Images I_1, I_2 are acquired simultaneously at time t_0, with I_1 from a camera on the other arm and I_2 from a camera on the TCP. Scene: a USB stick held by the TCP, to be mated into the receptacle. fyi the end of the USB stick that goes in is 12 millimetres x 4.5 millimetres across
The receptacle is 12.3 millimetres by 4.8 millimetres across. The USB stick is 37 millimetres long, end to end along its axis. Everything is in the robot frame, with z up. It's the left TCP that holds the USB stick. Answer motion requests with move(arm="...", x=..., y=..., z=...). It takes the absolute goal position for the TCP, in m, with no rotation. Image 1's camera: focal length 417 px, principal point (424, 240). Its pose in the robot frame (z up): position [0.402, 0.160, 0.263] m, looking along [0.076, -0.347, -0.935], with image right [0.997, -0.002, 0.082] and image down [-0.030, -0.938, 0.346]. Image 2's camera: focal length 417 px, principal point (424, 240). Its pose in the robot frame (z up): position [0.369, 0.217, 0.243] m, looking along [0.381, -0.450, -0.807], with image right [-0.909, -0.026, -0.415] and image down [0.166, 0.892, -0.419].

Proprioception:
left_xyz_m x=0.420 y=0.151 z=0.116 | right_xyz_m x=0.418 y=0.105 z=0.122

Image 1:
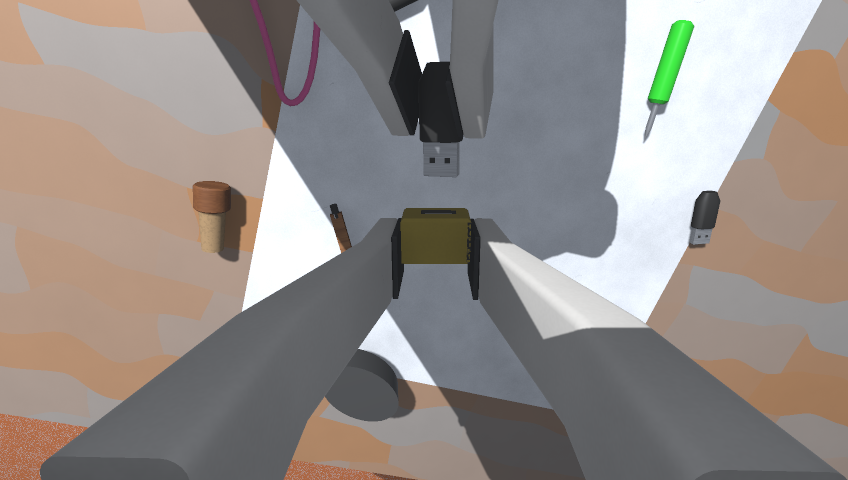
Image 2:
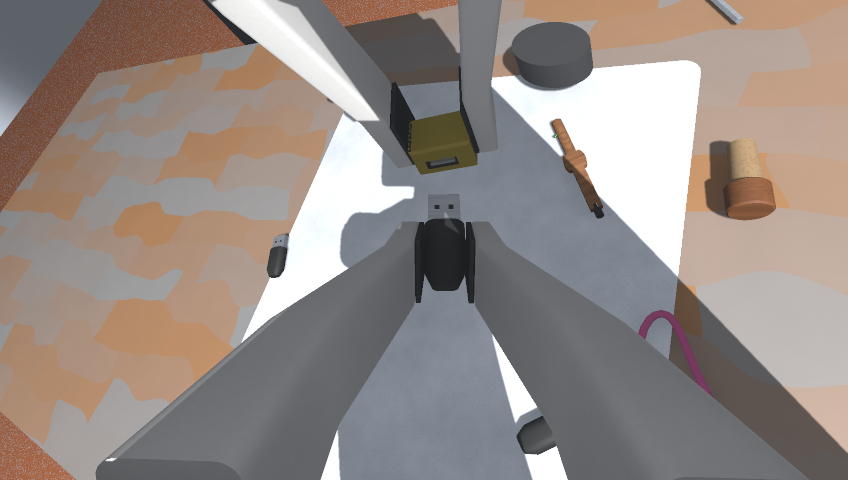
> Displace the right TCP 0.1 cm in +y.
move(arm="right", x=0.418, y=0.106, z=0.122)
